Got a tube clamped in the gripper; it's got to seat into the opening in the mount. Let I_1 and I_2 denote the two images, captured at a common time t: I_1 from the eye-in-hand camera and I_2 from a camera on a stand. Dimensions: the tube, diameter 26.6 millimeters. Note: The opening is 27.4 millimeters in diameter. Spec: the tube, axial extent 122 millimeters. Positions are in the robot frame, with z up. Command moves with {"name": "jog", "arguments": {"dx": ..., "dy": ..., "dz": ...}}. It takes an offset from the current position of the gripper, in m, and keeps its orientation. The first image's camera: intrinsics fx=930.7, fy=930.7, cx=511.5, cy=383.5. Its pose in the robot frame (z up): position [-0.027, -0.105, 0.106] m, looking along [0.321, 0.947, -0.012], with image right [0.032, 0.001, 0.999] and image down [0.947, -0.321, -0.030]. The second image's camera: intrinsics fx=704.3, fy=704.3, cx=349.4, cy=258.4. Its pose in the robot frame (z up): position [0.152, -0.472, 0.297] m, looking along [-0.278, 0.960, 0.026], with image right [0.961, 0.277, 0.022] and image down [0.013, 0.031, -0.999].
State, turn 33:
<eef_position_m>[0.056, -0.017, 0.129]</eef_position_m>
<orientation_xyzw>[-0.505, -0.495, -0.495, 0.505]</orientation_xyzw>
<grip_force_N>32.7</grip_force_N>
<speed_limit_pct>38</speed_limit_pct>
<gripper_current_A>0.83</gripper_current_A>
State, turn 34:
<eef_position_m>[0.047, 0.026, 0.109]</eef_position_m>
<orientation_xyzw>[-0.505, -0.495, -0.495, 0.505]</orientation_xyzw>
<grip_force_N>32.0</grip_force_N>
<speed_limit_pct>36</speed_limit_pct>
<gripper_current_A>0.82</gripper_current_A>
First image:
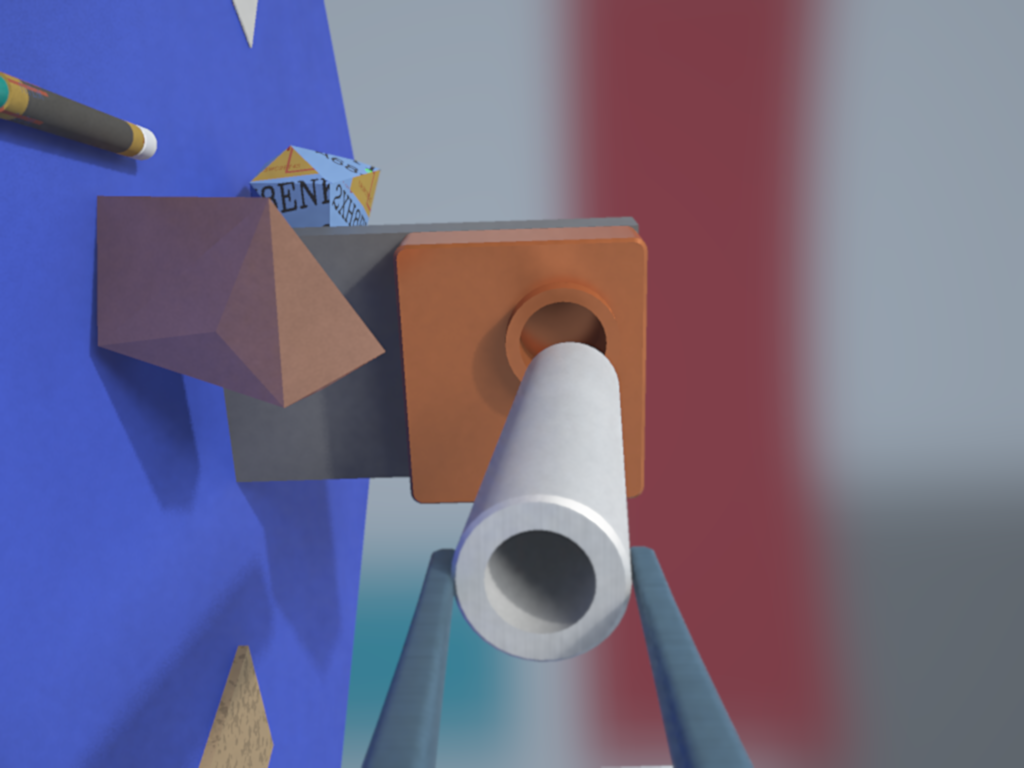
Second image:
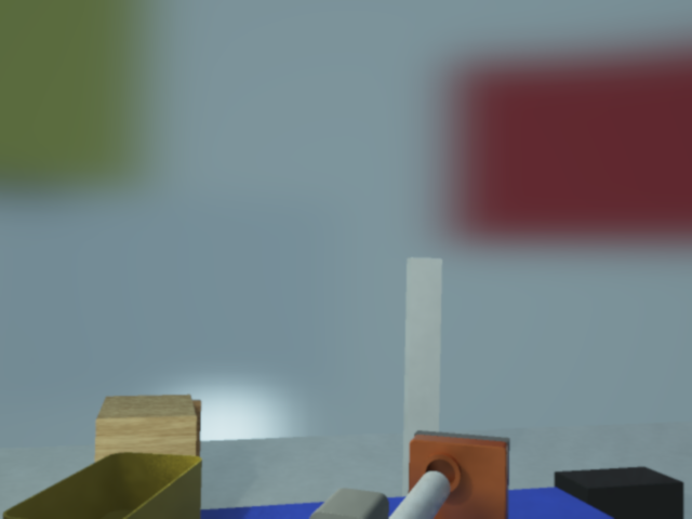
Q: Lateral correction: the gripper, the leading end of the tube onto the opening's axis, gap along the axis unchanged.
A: {"name": "jog", "arguments": {"dx": -0.002, "dy": 0.000, "dz": 0.000}}
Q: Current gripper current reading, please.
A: 0.82 A
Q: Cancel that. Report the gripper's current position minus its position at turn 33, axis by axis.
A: [-0.009, 0.043, -0.020]
